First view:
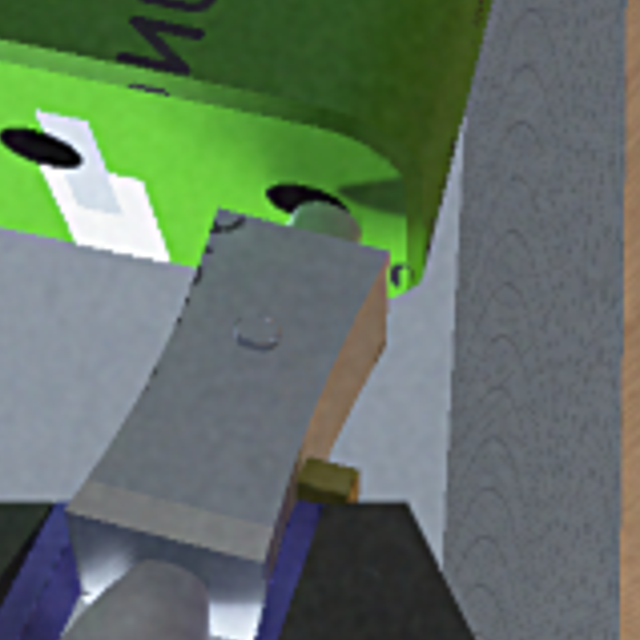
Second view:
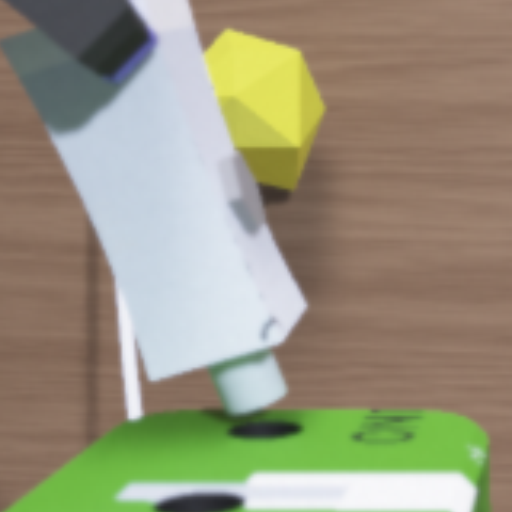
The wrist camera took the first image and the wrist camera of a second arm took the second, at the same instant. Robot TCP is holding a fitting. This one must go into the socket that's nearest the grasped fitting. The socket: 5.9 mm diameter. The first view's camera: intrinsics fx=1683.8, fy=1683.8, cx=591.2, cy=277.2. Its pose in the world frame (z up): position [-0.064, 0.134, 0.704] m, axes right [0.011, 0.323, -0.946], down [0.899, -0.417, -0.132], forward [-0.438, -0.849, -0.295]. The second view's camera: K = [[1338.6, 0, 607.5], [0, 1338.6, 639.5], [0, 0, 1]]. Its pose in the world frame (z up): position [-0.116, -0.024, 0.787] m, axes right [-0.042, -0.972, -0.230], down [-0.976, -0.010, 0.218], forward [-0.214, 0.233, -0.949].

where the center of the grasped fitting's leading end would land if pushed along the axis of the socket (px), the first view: (334, 203)
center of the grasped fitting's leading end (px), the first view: (327, 226)
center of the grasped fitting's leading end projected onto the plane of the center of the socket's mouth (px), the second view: (259, 424)
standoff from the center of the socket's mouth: 2 mm
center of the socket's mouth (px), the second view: (265, 430)
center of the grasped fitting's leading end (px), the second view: (256, 401)

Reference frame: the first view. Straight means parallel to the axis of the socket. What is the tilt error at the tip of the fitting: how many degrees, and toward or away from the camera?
15.6° away from the camera

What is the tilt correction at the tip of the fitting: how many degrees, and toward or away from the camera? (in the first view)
15.6° toward the camera
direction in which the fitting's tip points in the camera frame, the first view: [0.22, -0.73, 0.64]

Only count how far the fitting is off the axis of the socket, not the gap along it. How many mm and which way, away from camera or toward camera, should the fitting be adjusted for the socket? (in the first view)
1 mm away from the camera.

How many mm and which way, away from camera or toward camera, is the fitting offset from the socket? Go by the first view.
1 mm toward the camera.
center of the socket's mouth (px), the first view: (307, 204)
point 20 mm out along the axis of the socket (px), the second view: (240, 164)
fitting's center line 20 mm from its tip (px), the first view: (226, 455)
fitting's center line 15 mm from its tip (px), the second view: (179, 216)

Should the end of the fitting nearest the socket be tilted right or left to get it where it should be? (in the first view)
left

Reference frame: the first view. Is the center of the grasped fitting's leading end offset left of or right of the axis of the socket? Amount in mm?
2 mm right

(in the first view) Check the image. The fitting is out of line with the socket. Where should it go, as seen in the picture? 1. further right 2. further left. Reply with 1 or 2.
2
